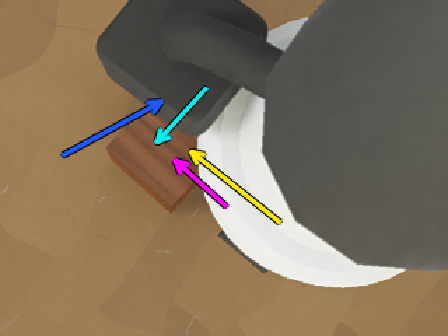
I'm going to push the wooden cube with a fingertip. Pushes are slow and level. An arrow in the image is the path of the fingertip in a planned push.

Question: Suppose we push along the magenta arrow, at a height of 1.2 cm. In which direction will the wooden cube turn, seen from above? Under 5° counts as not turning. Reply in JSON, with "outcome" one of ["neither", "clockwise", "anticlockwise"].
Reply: {"outcome": "neither"}
